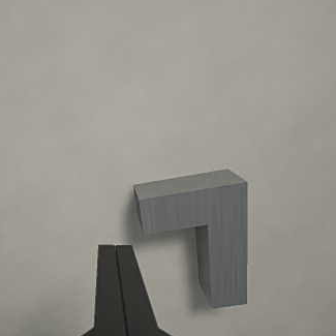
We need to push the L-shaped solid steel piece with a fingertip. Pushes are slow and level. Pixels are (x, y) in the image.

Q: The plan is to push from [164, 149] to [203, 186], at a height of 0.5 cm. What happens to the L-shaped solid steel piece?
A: It slides, and turns clockwise by about 10° (seen from above).
